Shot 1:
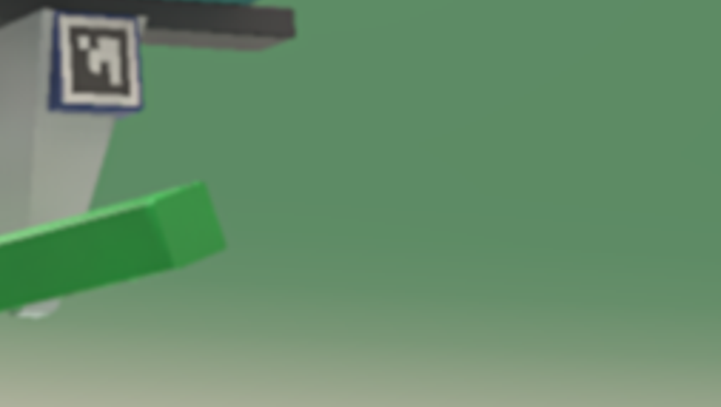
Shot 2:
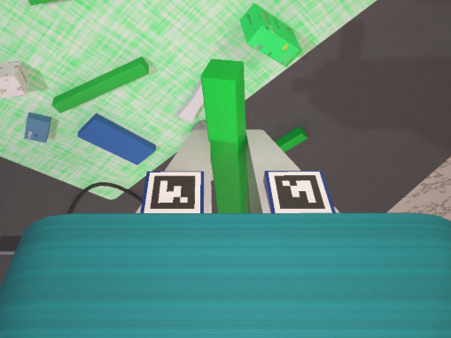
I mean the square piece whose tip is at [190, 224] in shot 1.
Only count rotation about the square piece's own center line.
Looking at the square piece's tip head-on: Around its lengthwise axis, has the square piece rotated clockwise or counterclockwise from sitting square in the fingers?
Counterclockwise

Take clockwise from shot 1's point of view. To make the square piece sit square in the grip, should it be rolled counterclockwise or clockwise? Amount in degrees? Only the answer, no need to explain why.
19 degrees clockwise
